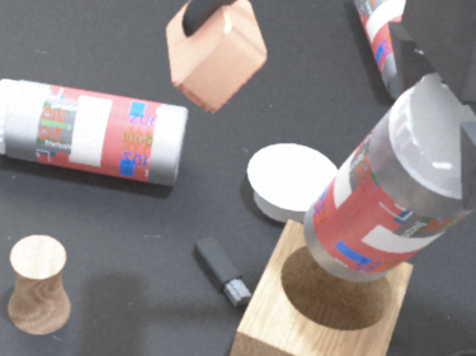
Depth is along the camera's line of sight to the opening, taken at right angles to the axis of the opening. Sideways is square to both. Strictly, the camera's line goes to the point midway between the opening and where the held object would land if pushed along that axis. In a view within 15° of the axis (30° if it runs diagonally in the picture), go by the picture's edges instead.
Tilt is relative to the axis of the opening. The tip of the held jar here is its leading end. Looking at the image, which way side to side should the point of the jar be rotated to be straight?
Right
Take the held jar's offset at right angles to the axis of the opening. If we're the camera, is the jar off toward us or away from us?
away from us
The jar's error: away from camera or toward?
Away from the camera.
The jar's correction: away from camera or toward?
Toward the camera.
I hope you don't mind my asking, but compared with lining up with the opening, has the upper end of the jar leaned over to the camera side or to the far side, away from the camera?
Camera side
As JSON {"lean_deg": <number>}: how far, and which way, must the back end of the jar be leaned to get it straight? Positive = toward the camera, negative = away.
{"lean_deg": -17}
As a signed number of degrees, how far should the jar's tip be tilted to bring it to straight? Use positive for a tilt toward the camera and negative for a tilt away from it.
+17°
